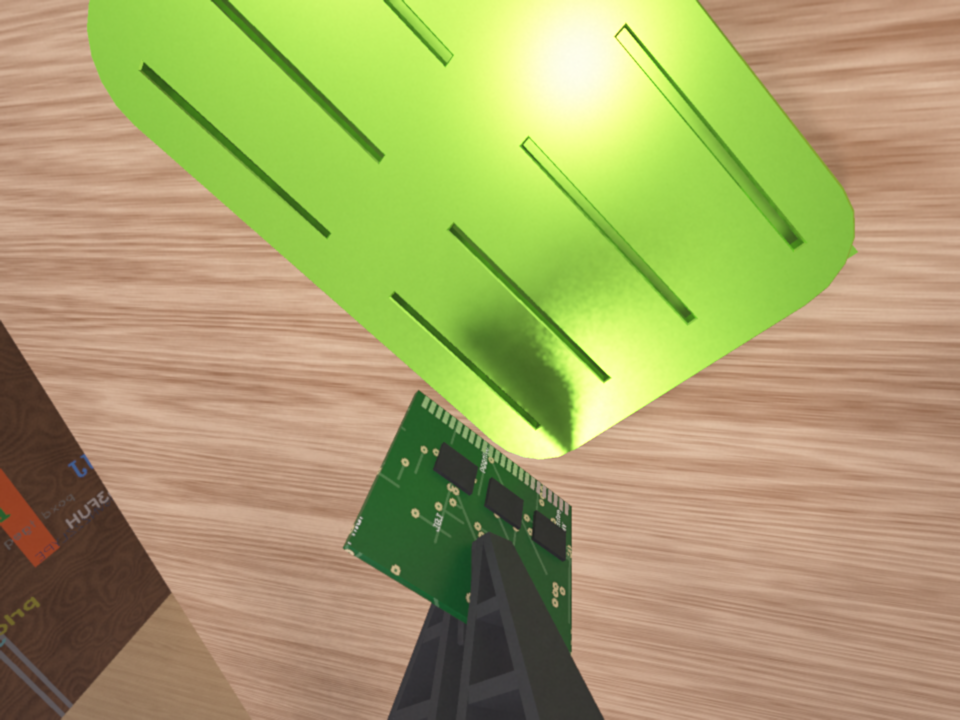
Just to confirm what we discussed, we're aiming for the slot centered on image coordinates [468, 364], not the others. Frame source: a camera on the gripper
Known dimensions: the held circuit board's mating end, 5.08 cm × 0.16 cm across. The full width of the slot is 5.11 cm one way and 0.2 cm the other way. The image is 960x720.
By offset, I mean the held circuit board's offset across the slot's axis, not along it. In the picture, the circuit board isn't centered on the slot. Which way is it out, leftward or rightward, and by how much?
Rightward, 14.8 mm

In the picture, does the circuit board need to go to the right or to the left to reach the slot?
It needs to go to the left.

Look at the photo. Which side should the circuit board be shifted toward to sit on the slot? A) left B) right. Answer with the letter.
A

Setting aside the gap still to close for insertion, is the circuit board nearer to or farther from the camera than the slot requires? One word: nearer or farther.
farther

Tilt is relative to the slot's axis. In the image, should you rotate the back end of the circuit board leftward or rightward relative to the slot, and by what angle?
Leftward, 4°

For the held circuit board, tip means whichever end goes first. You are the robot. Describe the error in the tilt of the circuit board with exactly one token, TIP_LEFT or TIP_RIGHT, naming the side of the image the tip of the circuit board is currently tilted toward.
TIP_LEFT

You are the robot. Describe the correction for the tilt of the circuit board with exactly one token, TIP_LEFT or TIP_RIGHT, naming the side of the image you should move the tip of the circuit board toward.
TIP_RIGHT

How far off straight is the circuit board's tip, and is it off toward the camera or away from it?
4°, toward the camera

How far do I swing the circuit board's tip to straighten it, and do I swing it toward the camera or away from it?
4°, away from the camera
